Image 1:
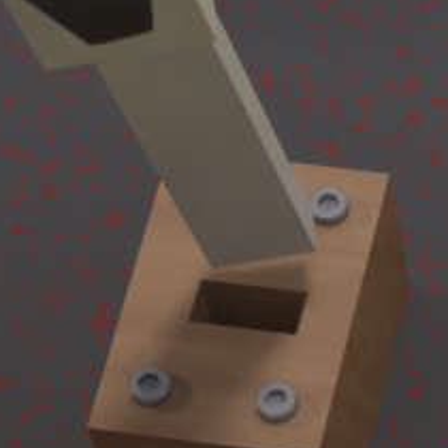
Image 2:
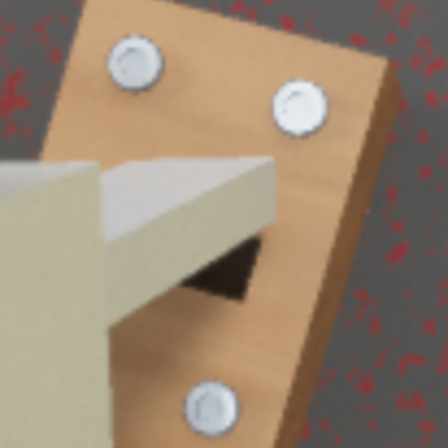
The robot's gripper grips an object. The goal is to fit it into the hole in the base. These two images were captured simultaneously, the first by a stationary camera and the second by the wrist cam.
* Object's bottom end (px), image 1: [262, 239]
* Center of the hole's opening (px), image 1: [248, 307]
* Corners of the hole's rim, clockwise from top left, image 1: [200, 279], [308, 292], [296, 335], [188, 321]
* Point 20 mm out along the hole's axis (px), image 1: [221, 204]
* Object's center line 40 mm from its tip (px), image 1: [178, 81]
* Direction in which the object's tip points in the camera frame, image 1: [0.07, 0.40, 0.91]
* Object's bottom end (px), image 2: [204, 189]
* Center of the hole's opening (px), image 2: [182, 251]
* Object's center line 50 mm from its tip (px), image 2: [27, 278]
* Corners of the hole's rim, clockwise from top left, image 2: [122, 198], [263, 238], [243, 303], [103, 263]
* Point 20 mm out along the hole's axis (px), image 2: [144, 239]
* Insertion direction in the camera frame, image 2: [0.23, -0.01, 0.97]
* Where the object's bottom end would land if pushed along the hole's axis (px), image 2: [213, 194]
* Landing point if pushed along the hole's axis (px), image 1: [269, 268]
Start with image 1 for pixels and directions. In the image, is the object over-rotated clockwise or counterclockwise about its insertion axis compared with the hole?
counterclockwise
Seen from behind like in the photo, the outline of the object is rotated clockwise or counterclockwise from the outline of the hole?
counterclockwise
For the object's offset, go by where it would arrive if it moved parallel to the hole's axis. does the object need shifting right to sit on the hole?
no
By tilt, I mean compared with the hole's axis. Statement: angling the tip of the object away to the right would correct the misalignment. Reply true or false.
false
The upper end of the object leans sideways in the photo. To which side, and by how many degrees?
Left, 6°
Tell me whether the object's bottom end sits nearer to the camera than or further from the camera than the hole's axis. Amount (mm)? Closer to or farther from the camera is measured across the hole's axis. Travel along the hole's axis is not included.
Further, 4 mm
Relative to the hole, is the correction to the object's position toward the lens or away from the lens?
Toward the lens
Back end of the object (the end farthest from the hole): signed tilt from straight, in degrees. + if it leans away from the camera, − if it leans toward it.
-9°
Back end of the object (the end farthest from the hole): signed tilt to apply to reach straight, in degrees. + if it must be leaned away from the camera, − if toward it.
9°
